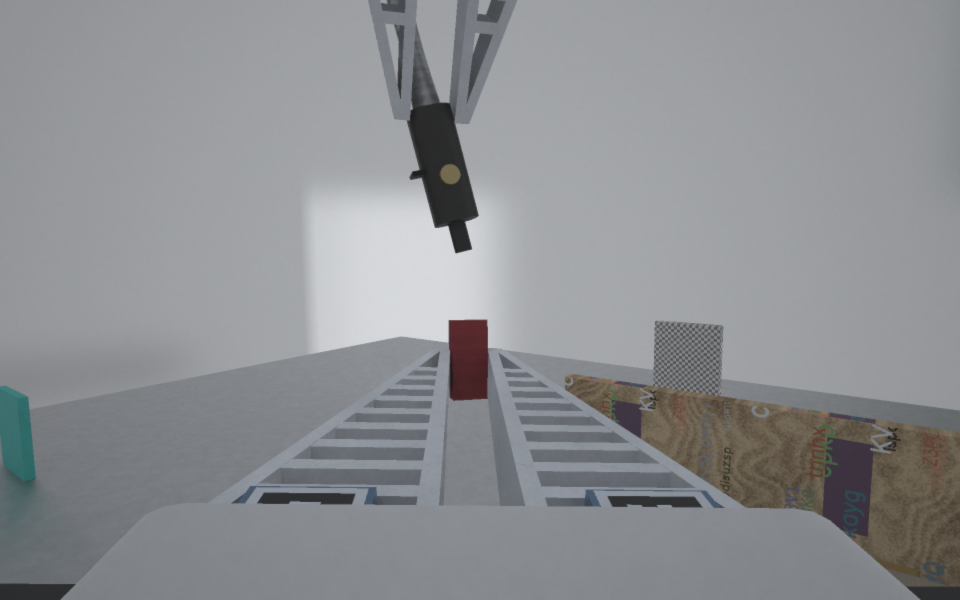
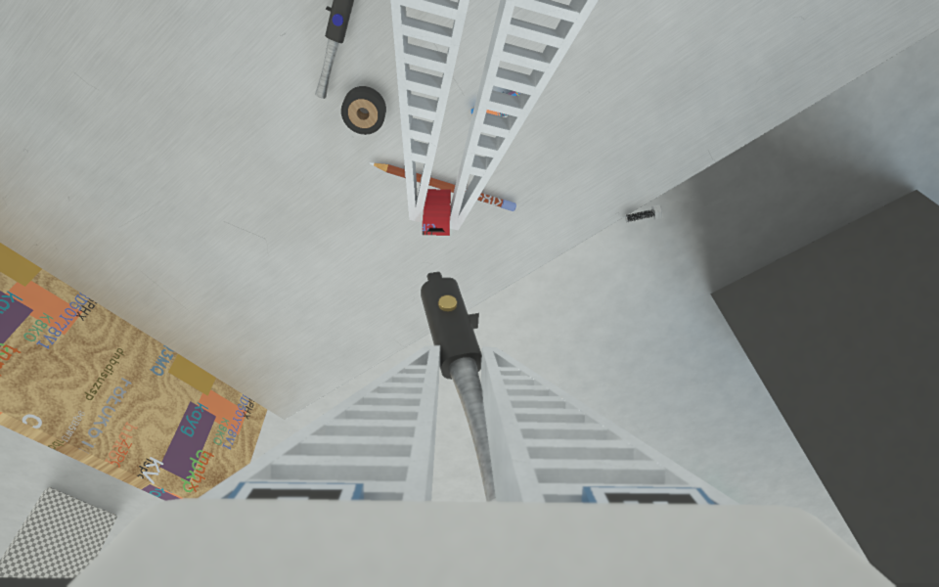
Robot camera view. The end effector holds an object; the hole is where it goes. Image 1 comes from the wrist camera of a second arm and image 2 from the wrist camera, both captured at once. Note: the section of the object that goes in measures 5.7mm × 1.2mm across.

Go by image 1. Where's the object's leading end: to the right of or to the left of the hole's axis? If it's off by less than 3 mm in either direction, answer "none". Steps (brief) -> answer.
Tip at [464, 251], hole at [467, 319]
Gap along the axis ≈ 21.3 mm
Pushed straight in, it lands at [465, 319]
Its miss has a component of 2.3 px to the left
Scale that way ≈ 3.24 px/mm
Offset = 2.3 / 3.24 = 0.7 mm
Final answer: none
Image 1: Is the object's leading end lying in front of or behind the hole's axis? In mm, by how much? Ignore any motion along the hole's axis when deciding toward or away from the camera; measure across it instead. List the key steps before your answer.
Image 1: tip at [464, 251], hole at [467, 319]
Image 2: tip at [433, 273], hole at [436, 229]
Let g be the gap along the axis, d the offset away from image 1's camera, and s the offset to the right in image 1
s ≈ -0.7 mm
In image 1 it looks 21.4 mm out along the axis: 1.0 g + 0.02 d = 21.4
In image 2 it looks 16.2 mm out along the axis: 0.63 g + 0.76 d - 0.13 s = 16.2
Solving: g = 21.3 mm, d = 3.5 mm
Final answer: 3.5 mm behind
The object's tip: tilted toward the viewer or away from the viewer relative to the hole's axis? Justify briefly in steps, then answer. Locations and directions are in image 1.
If it were straight, the object would be seen about 96° from end-on
It's seen about 92° from end-on
Its rear end leans 96 - 92 = 4° toward the viewer, so its tip points away from the viewer
Final answer: away
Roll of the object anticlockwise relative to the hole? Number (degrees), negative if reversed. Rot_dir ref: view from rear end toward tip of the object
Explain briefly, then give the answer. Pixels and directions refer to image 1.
Across its tip, its midline runs from [456, 253] to [472, 249]
Matched to the hole, that would run from [456, 253] to [472, 249]
So it's rolled about 0°
Final answer: 0
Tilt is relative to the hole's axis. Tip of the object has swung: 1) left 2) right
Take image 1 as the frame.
2
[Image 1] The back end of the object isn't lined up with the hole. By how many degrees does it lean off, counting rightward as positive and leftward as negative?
-14°
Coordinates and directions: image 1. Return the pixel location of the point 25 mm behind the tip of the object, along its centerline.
[444, 173]
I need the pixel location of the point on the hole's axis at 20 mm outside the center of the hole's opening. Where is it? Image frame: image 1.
[466, 254]
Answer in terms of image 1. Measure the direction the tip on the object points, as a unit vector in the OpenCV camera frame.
[0.25, 0.97, 0.05]
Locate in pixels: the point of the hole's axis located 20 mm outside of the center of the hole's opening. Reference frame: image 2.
[434, 264]
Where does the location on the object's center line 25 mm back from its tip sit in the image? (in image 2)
[448, 321]
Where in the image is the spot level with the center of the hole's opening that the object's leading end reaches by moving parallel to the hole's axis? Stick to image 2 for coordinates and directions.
[435, 236]
